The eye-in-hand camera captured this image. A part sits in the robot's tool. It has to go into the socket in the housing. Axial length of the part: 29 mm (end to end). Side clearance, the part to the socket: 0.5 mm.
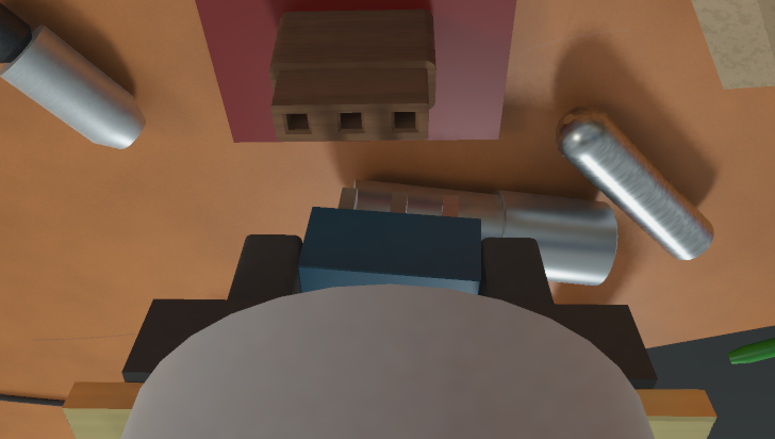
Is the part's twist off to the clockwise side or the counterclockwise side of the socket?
clockwise

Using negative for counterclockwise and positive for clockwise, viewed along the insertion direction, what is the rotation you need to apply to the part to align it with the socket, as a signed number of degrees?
-1.9°

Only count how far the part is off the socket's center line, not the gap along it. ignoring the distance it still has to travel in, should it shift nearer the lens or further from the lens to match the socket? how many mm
nearer the lens, 17.9 mm

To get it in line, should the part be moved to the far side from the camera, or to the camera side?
To the camera side, 17.9 mm.

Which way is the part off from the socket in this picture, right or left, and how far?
Right, 11.9 mm

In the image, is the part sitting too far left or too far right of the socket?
Right

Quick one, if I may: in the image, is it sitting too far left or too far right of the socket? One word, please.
right

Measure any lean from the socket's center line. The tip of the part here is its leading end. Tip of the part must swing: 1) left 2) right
1

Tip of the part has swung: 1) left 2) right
2

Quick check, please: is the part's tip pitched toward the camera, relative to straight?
No

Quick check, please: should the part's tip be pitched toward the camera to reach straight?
Yes
